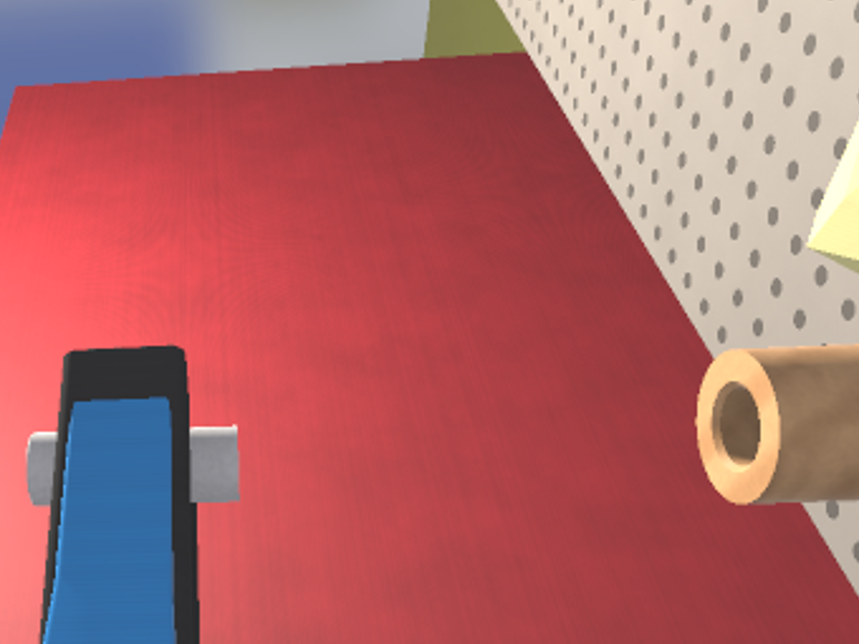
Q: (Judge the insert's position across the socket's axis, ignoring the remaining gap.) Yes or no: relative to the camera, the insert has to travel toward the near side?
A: No
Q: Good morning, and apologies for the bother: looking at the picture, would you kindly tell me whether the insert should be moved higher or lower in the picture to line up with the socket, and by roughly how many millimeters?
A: Higher, by 2.3 mm
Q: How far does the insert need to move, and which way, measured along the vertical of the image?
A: 2.3 mm toward the top
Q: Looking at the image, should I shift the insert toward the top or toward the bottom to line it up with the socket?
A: Shift it toward the top of the image.
